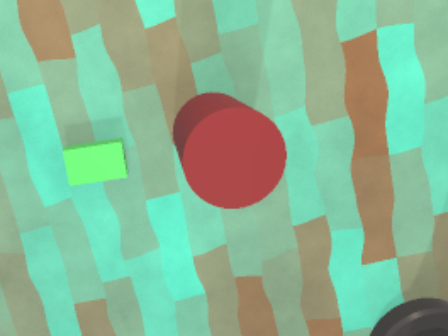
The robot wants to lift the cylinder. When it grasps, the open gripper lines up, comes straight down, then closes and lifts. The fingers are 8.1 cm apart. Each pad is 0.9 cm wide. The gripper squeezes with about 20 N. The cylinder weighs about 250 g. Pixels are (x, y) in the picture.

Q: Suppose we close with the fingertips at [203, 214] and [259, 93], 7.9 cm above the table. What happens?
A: It's held firmly, and lifts cleanly.
